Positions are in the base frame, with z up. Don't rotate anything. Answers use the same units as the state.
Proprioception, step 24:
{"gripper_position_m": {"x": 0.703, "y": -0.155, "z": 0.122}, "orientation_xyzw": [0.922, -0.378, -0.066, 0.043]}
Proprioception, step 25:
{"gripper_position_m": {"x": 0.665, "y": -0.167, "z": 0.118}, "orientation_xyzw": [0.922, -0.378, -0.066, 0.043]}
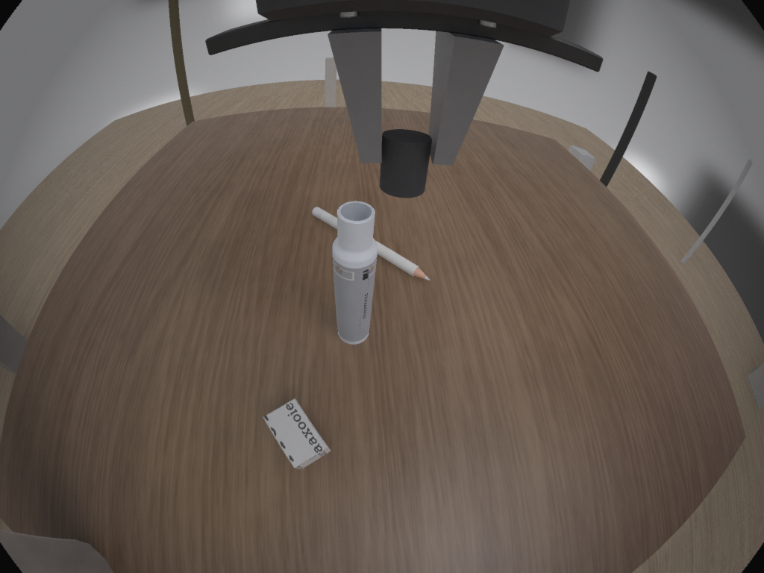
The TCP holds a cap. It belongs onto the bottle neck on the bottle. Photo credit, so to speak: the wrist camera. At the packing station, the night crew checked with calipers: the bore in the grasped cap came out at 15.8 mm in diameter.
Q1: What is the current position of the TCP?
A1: {"x": 0.665, "y": -0.167, "z": 0.118}
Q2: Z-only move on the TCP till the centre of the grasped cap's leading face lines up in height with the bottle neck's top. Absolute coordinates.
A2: {"x": 0.665, "y": -0.167, "z": 0.110}
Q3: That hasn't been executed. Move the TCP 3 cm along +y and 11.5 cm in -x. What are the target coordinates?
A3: {"x": 0.550, "y": -0.137, "z": 0.118}
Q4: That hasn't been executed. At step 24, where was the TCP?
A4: {"x": 0.703, "y": -0.155, "z": 0.122}
